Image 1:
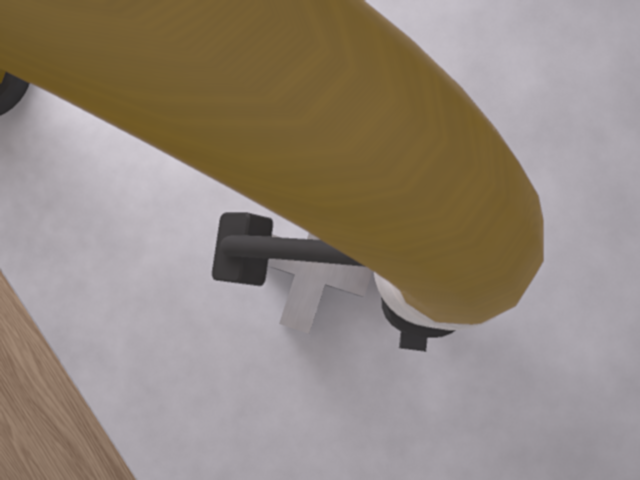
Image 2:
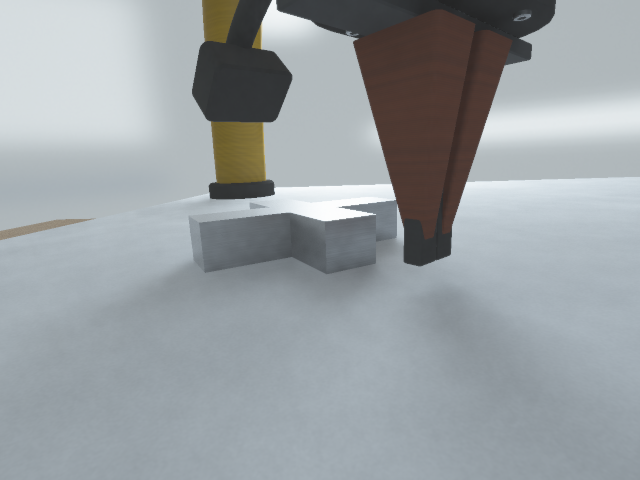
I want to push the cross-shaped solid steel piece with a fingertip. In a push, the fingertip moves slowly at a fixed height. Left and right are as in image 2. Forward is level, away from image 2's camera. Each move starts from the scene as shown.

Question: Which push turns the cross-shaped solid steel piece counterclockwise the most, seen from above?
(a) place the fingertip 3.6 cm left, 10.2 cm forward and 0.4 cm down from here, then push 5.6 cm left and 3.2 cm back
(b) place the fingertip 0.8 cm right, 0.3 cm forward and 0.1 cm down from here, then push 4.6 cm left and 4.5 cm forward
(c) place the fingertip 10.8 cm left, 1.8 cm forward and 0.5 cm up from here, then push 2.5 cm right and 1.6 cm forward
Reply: (a)

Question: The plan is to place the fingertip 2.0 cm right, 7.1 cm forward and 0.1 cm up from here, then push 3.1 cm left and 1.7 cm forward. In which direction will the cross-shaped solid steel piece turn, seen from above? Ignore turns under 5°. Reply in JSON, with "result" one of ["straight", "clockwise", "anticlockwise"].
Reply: {"result": "anticlockwise"}

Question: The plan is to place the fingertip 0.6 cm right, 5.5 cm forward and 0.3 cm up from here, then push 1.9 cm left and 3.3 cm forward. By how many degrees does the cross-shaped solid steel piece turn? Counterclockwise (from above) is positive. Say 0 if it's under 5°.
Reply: 23

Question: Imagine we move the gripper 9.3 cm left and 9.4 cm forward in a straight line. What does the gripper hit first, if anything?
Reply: The cross-shaped solid steel piece

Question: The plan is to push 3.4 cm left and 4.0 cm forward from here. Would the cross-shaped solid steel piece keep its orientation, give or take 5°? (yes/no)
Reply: yes

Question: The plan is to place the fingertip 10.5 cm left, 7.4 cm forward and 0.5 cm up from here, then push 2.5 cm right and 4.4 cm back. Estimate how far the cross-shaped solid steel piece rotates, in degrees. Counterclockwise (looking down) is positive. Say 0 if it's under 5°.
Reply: 22

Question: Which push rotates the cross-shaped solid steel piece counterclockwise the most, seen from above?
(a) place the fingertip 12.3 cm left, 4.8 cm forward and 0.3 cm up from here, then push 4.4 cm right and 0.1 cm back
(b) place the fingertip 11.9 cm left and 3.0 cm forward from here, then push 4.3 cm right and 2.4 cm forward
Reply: (a)

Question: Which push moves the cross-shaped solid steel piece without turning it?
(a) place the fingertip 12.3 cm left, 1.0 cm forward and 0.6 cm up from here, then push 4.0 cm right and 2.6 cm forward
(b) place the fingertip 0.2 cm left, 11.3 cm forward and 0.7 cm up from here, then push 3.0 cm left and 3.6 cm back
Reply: (a)

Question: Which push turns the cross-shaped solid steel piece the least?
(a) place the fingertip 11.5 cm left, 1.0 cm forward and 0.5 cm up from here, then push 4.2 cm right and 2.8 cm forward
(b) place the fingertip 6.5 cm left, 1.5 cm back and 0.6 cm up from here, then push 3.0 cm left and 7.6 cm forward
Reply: (a)
